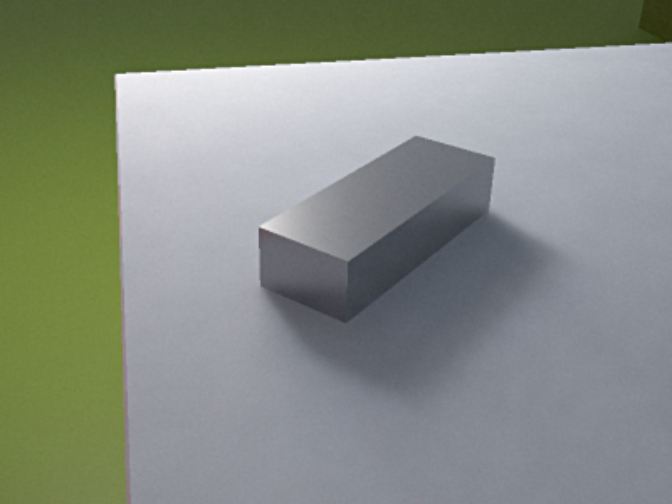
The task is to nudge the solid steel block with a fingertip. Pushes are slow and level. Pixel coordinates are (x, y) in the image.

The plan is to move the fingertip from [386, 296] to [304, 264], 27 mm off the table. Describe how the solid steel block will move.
It slides, and turns clockwise by about 20° (seen from above).
